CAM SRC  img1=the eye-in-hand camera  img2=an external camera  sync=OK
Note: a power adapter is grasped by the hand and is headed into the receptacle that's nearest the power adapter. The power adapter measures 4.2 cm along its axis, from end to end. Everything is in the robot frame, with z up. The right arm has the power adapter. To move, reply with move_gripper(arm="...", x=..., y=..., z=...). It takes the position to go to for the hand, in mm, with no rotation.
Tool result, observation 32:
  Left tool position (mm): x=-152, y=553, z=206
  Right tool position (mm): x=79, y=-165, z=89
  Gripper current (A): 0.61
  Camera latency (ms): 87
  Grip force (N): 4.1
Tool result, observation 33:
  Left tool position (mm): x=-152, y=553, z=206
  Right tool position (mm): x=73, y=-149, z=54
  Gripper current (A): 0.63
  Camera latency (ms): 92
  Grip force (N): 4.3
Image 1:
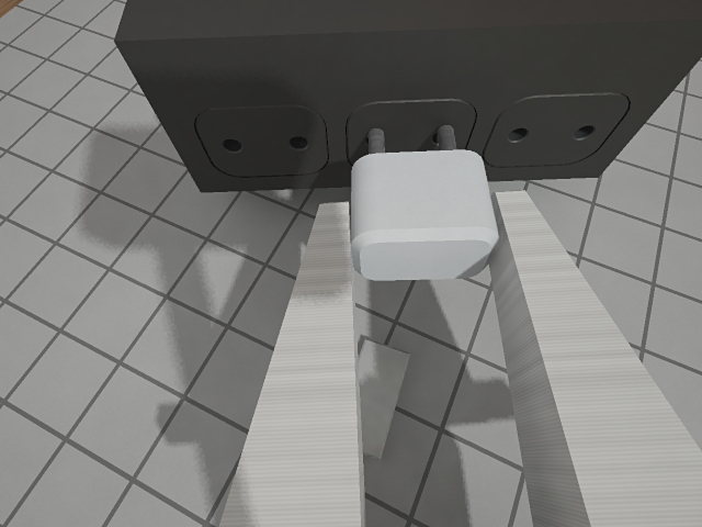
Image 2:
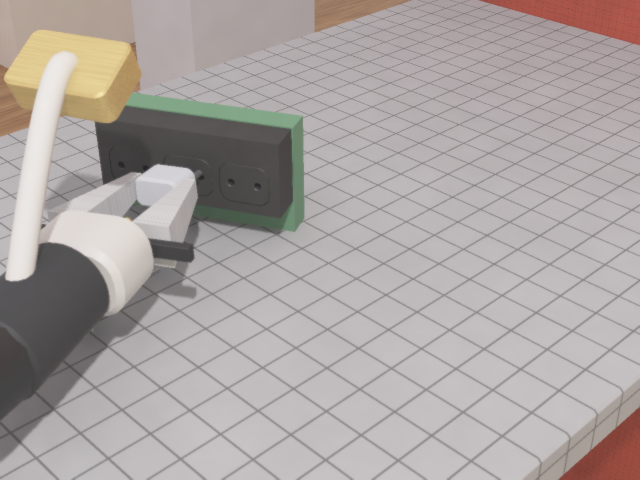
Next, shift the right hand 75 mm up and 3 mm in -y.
move_gripper(arm="right", x=73, y=-152, z=129)
